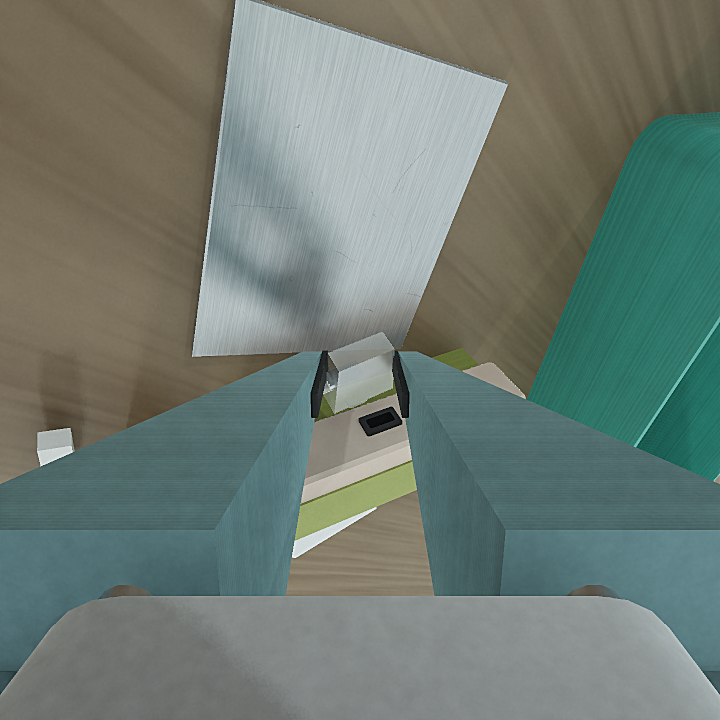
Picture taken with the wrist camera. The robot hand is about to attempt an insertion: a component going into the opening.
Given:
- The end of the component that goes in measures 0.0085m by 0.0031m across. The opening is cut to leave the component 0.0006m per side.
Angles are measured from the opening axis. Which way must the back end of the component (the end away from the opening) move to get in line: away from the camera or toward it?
Away from the camera
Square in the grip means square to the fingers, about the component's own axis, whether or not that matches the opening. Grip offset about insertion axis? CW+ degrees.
-28°
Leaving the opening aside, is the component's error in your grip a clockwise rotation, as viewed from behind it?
No
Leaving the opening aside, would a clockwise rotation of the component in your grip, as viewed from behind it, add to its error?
No
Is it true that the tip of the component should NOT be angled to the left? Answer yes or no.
yes
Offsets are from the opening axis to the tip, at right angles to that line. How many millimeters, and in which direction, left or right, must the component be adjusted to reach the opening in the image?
8.3 mm, right
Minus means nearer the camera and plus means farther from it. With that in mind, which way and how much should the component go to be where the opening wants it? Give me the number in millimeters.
-1.3 mm
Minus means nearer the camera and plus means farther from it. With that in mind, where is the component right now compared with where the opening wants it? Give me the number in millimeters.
+1.3 mm
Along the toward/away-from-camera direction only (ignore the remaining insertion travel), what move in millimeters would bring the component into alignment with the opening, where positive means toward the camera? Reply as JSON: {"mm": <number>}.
{"mm": 1.3}
